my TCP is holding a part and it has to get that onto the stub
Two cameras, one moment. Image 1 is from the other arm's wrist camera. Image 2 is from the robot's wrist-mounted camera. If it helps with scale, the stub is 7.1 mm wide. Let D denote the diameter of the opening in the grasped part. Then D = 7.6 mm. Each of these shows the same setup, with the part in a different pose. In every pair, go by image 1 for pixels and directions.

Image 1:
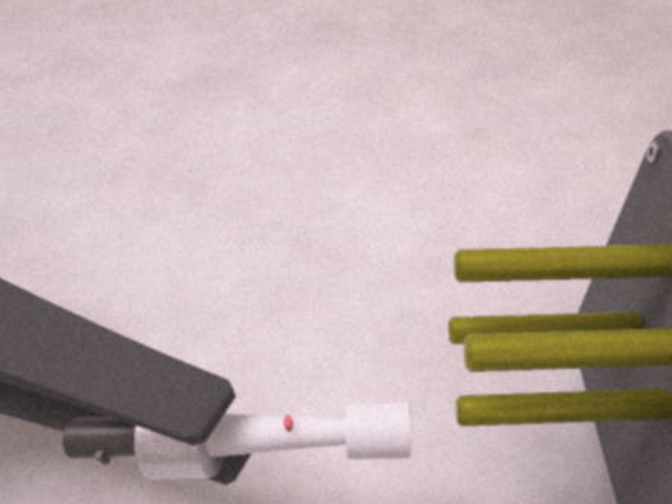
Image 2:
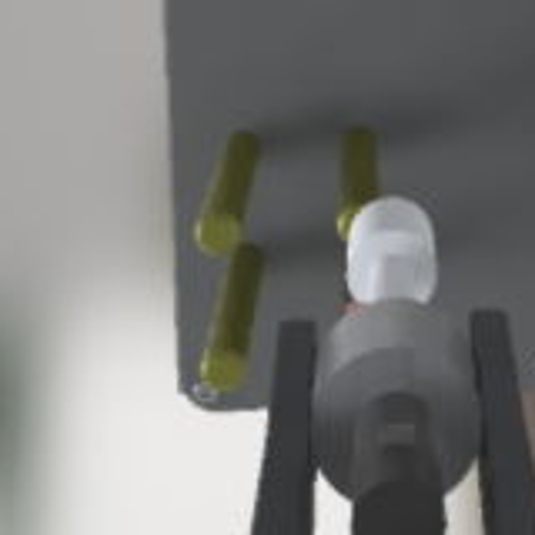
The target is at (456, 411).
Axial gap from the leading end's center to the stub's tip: 10.5 mm

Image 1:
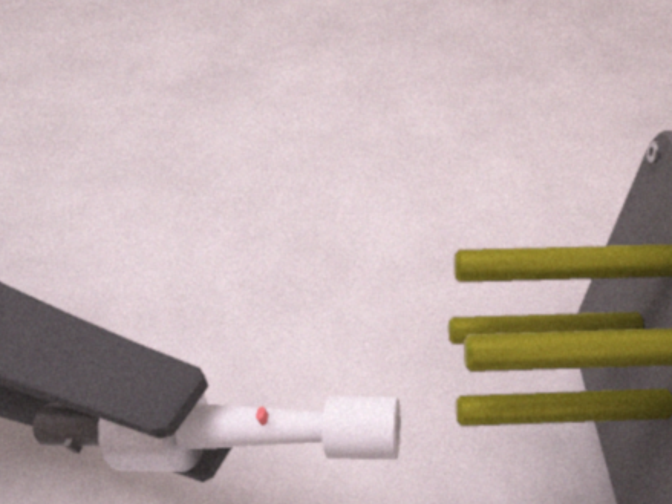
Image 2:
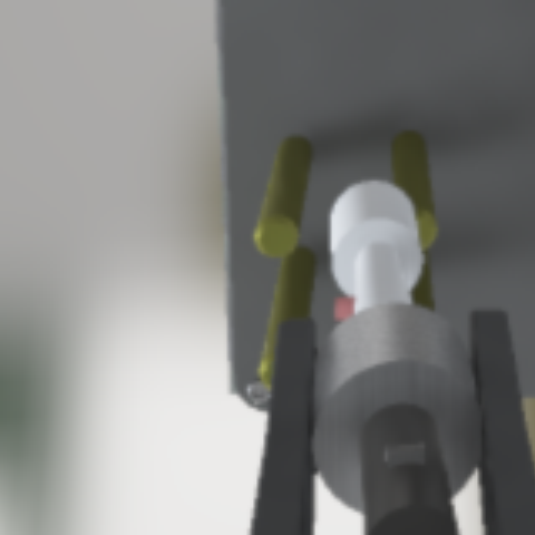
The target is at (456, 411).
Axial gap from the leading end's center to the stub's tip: 13.1 mm

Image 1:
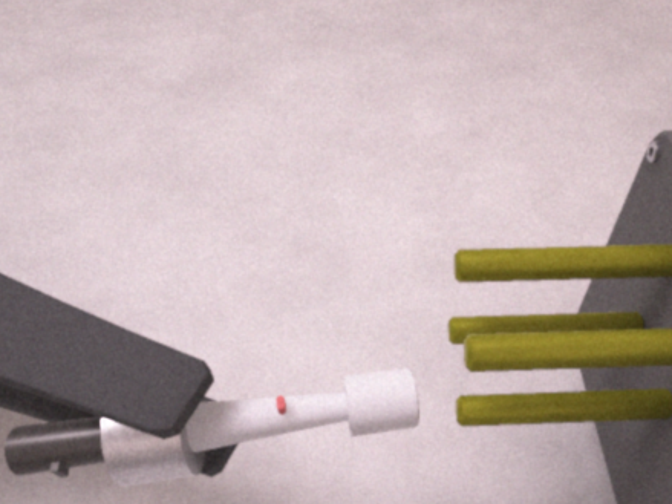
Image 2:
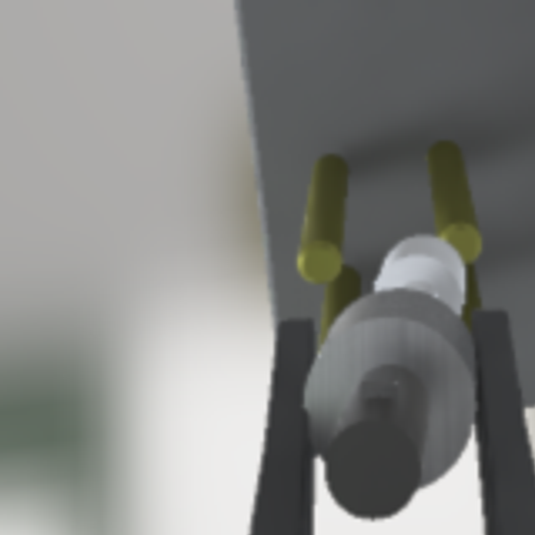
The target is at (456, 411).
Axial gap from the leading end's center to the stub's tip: 9.8 mm

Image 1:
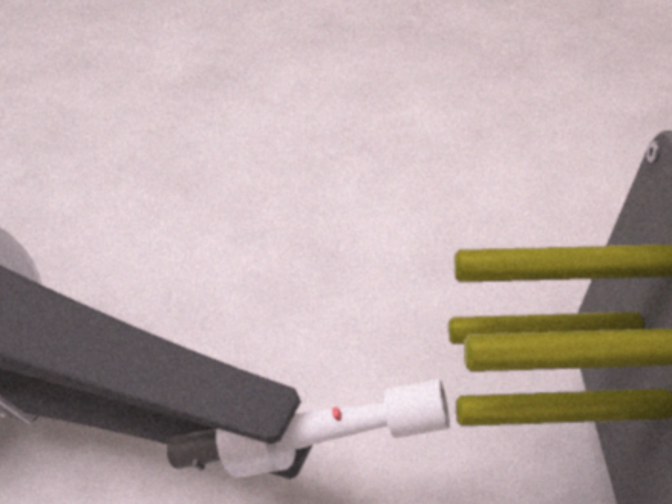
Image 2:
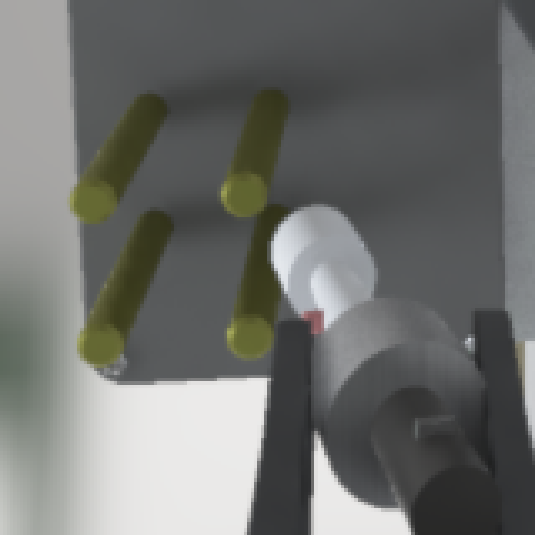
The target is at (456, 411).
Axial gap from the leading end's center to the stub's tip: 1.6 mm

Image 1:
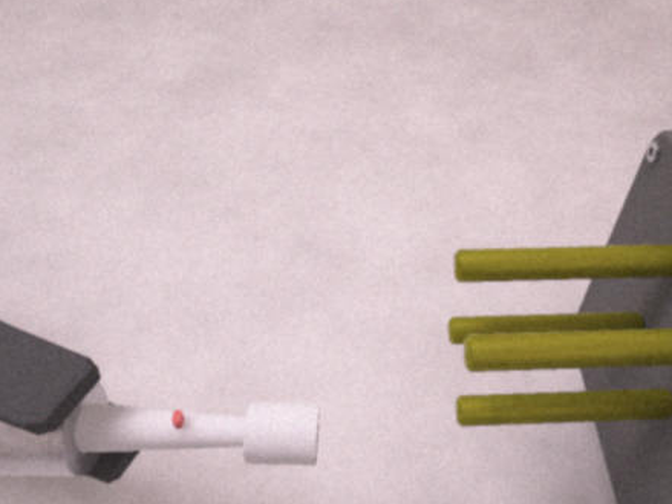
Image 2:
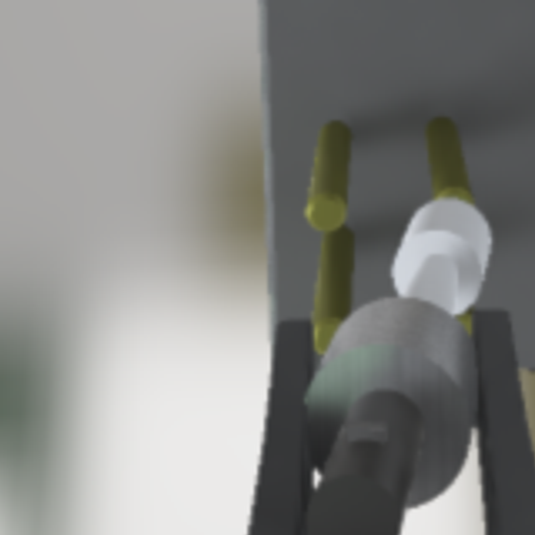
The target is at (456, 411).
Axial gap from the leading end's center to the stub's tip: 30.0 mm

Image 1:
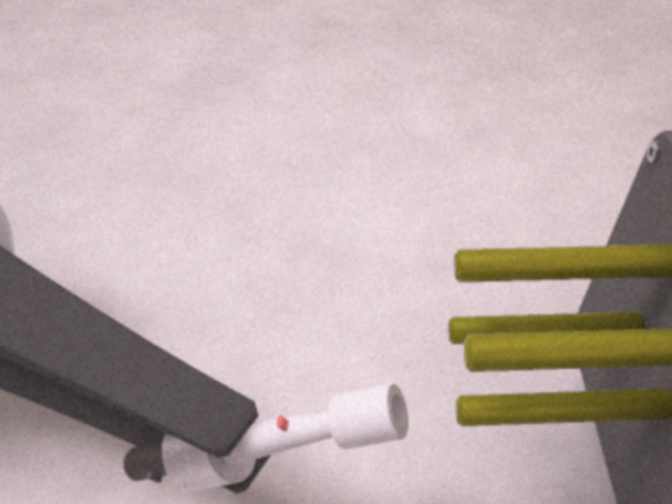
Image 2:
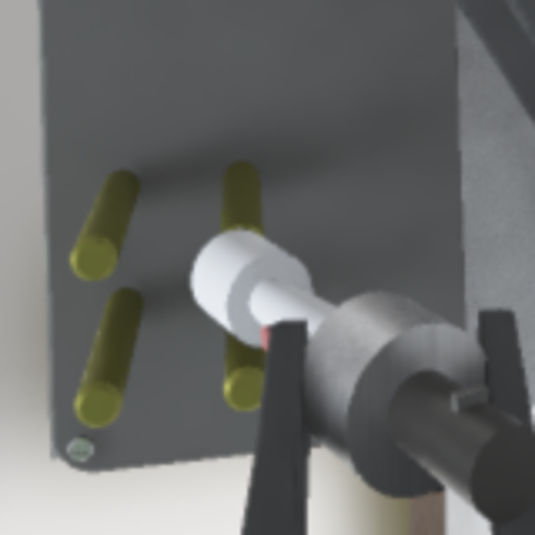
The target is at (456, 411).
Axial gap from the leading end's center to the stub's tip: 13.0 mm
